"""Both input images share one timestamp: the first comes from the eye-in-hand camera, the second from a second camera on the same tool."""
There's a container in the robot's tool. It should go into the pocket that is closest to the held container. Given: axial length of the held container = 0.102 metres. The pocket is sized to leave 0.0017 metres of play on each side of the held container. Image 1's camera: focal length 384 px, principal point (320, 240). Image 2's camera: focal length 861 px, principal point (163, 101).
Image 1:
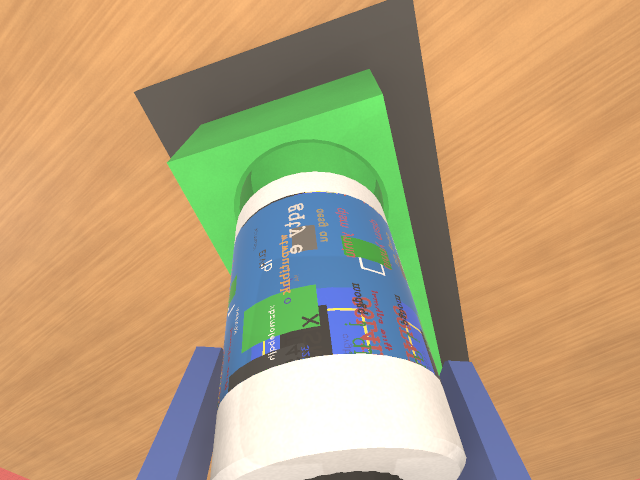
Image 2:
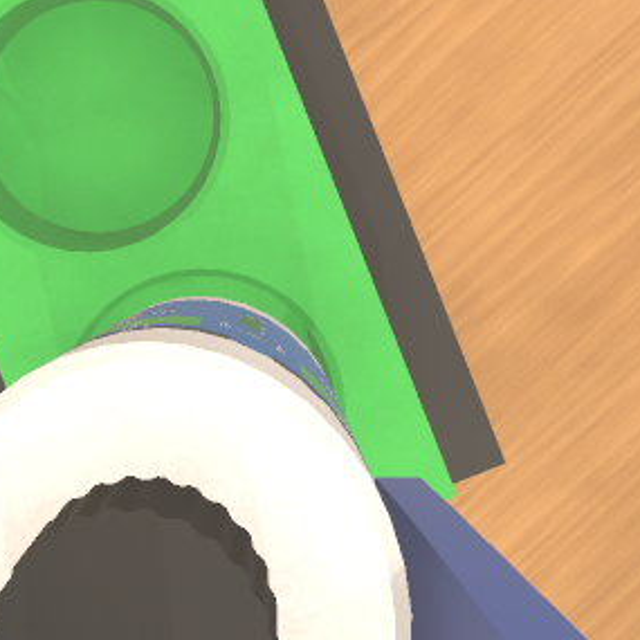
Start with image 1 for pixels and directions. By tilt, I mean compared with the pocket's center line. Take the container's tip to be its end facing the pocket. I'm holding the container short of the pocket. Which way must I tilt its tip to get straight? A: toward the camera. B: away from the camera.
B

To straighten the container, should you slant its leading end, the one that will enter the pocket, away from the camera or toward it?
away

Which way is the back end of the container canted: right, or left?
It's canted right.
